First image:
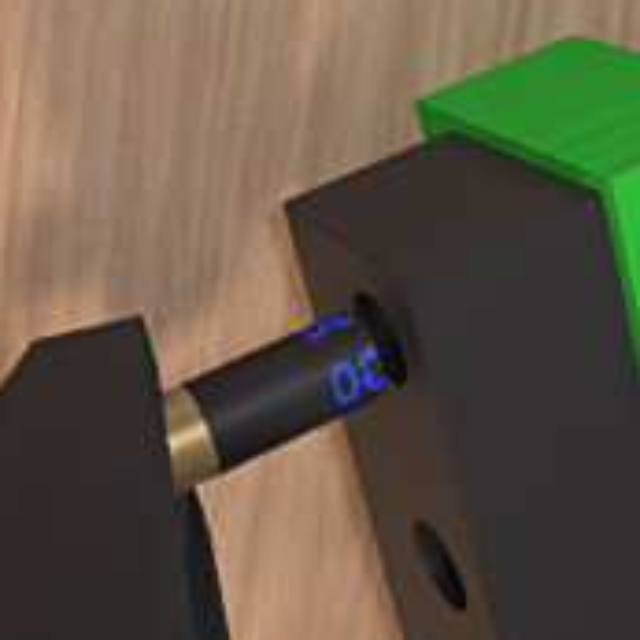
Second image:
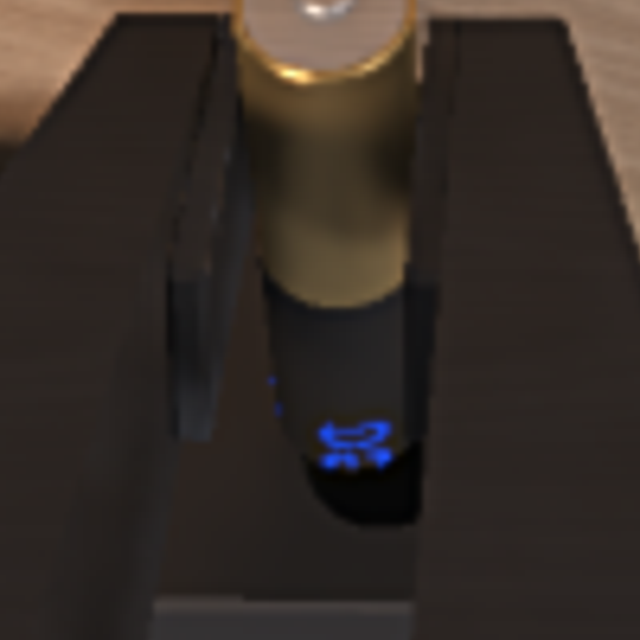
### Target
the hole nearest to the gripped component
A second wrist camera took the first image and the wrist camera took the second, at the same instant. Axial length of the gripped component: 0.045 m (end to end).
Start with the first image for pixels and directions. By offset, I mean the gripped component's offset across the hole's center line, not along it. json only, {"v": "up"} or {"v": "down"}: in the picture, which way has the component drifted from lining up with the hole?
{"v": "down"}
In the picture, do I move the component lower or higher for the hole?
Move it higher in the picture.
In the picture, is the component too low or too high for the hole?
It's too low in the picture.
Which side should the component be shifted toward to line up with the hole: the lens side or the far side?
the lens side
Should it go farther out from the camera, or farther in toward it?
Farther in toward the camera, 3 mm.
